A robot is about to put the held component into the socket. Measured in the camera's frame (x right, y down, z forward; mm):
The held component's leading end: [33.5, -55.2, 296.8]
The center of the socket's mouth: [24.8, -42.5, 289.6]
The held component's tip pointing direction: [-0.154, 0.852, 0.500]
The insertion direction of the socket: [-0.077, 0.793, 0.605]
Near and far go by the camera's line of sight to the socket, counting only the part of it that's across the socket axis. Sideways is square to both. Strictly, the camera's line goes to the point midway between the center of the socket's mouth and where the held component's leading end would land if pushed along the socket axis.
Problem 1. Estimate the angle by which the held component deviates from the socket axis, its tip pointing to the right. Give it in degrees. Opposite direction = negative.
-3.4
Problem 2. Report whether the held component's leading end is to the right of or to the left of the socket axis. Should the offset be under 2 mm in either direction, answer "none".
right
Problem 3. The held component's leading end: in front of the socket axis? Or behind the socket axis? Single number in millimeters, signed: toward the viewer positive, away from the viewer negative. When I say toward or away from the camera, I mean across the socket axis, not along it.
-15
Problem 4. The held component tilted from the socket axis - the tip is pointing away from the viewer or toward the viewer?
toward
